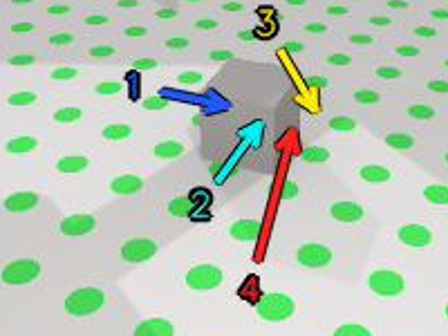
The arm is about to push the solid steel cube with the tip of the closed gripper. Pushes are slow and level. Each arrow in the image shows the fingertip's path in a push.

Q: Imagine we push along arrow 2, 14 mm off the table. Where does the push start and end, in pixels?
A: From [218, 180] to [259, 124]

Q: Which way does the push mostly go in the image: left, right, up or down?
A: up

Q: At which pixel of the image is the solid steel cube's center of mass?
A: [251, 114]

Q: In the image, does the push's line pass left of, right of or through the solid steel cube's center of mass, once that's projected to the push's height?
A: Right of it

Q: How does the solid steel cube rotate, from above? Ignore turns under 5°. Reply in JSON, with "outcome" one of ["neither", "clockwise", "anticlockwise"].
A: {"outcome": "anticlockwise"}
